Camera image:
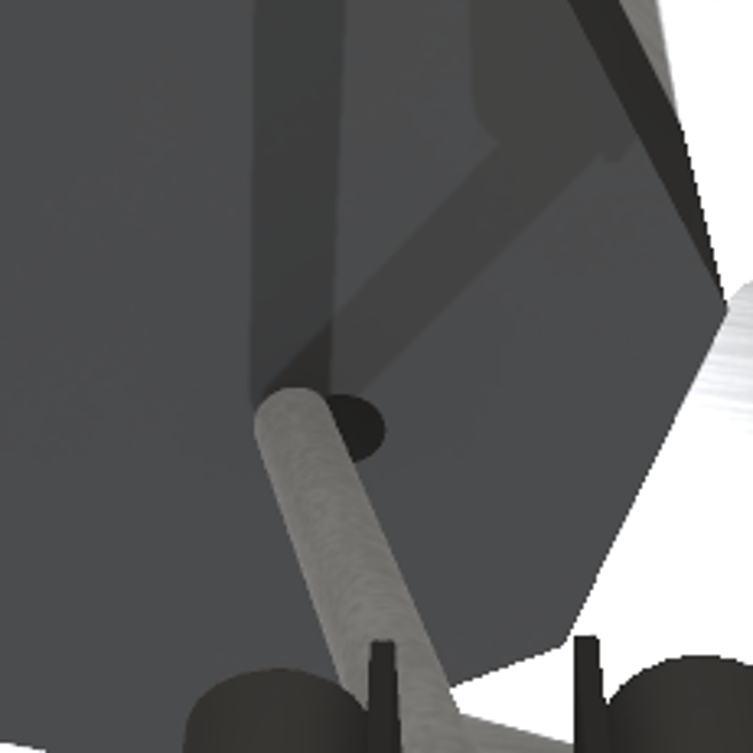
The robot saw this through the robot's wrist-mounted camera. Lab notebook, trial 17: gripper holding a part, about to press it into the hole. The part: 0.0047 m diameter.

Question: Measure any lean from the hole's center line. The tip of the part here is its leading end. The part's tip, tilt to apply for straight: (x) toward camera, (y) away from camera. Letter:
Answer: x

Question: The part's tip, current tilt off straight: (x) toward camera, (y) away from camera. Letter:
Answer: y

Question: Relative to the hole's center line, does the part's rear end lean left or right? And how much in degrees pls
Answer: right, 14°

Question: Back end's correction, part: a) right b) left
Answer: b

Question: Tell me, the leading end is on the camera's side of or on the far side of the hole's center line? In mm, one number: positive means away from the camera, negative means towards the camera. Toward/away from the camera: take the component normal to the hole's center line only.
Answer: -1.0

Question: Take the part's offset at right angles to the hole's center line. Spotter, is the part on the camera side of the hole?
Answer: Yes
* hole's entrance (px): [341, 429]
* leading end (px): [291, 422]
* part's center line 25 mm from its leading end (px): [391, 677]
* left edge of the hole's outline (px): [298, 426]
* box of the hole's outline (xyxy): [298, 394, 385, 463]

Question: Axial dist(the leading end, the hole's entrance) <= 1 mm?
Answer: yes
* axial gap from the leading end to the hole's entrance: 0.9 mm
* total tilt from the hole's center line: 17°
